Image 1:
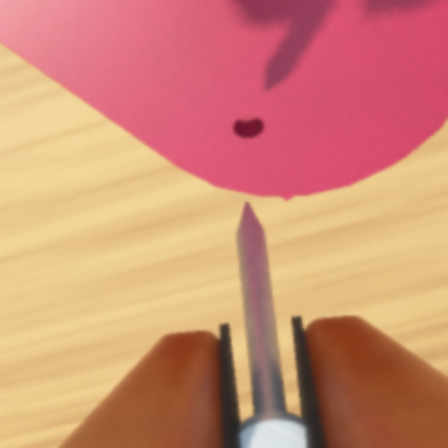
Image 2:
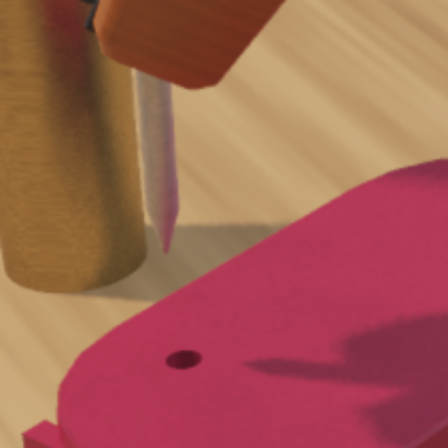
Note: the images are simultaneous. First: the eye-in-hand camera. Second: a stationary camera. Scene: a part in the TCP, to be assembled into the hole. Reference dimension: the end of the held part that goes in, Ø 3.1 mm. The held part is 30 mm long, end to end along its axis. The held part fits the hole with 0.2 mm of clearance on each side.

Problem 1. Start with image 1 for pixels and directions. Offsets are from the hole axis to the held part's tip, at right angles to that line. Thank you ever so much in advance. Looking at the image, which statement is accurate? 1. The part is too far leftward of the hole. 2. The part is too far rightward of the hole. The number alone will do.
1
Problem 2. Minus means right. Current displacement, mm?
1.0 mm
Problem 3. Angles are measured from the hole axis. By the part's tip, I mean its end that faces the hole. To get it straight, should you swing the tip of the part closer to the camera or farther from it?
closer
